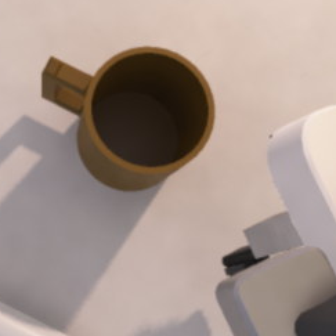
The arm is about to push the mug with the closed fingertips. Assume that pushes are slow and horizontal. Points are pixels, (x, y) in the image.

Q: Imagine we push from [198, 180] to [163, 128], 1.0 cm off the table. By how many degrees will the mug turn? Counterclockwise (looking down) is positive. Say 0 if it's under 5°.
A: 24

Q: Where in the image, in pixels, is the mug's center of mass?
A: [127, 122]

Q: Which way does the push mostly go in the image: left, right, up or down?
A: up
